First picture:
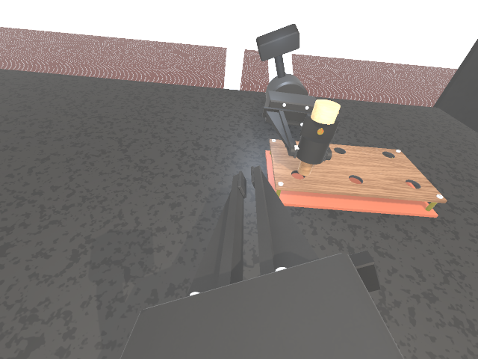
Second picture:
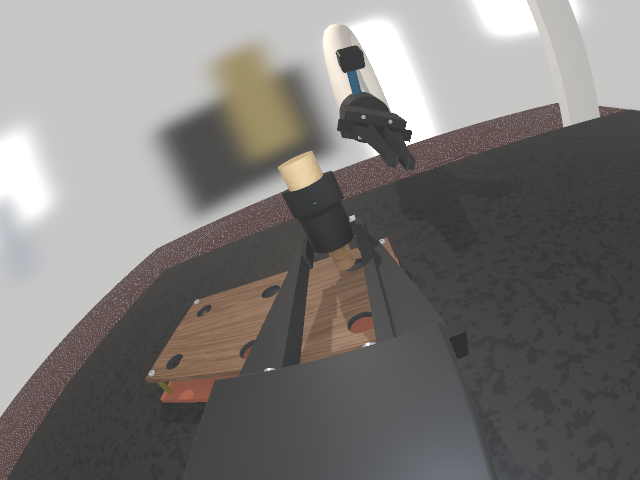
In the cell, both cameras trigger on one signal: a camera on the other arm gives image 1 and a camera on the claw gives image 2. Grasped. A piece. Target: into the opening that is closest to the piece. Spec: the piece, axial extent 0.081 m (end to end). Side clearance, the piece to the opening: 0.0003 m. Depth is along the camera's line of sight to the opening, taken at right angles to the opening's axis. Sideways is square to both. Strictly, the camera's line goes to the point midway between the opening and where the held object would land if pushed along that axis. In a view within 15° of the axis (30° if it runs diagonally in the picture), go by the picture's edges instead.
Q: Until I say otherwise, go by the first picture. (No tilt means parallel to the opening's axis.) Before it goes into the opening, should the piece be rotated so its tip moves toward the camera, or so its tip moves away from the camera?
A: It should be rotated so its tip moves away from the camera.

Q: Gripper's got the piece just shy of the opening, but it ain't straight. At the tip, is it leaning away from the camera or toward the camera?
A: Toward

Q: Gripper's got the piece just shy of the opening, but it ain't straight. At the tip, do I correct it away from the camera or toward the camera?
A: Away

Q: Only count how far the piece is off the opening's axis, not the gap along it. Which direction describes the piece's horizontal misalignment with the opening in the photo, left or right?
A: Right

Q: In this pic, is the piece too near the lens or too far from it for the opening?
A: Too far

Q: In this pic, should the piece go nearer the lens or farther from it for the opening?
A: Nearer

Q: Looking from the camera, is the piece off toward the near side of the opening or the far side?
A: Far side
